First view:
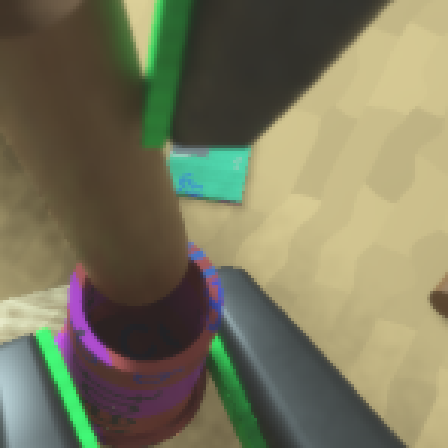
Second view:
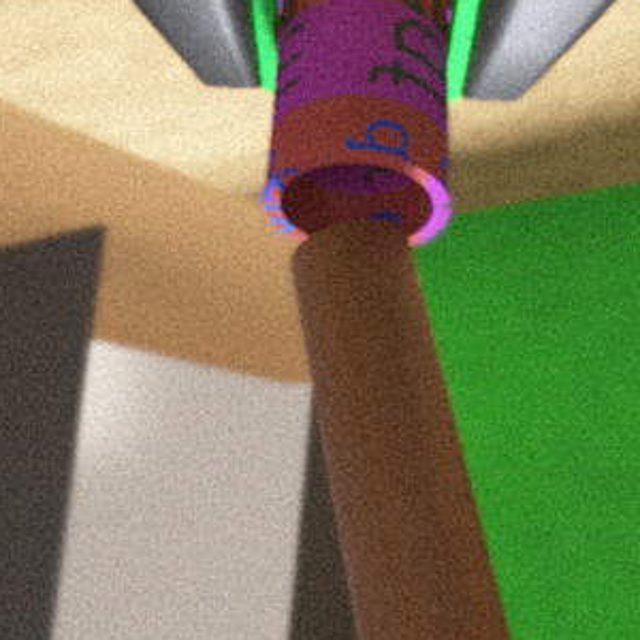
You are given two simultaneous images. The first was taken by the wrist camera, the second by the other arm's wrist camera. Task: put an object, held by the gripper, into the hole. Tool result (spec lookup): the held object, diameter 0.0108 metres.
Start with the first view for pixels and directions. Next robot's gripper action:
Tilt the object's rear end 9 deg right and 10 deg to the far side, pivoting on its tip. Move the object 2.0 mm right and 3.8 mm to the near side. Then guide it straight in.
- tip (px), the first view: (136,252)
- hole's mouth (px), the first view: (146,299)
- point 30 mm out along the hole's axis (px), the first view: (178,172)
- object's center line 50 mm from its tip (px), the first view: (56,63)
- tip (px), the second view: (350,256)
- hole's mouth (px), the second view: (356,207)
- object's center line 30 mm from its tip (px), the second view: (424,591)
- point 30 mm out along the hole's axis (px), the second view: (342,559)
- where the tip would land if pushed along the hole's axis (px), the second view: (351,233)
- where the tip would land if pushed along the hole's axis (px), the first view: (134,261)

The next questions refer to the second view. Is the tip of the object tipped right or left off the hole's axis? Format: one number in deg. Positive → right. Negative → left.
-13

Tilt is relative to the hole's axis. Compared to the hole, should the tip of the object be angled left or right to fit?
Right.
